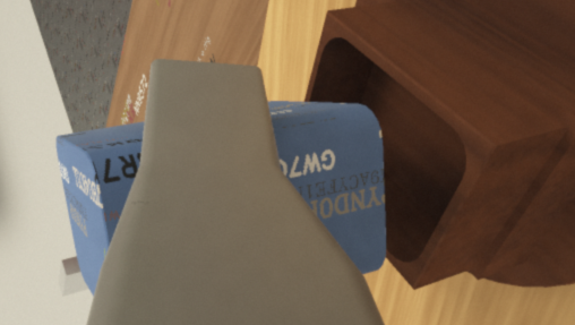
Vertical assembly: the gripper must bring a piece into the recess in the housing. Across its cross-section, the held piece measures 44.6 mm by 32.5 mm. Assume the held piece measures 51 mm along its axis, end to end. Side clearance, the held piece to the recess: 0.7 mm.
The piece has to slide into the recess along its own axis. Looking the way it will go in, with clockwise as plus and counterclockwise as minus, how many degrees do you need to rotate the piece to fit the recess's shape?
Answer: +31°
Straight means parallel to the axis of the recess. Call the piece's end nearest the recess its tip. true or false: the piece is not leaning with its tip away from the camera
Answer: true
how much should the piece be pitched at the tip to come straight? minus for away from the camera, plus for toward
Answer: -2°
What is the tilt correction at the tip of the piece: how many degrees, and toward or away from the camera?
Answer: 2° away from the camera
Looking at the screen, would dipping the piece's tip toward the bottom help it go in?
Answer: No
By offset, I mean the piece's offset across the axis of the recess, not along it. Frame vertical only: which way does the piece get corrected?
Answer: Toward the top
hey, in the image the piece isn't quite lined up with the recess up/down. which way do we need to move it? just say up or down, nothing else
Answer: up
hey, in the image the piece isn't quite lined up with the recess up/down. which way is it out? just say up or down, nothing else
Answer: down
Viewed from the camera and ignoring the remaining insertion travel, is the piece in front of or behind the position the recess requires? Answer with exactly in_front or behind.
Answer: behind
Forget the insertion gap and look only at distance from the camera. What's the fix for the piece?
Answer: Move it toward the camera.
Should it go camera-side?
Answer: Yes.
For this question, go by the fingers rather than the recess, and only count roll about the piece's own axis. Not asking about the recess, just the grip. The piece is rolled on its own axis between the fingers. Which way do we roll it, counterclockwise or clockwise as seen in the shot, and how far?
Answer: Clockwise, 31°
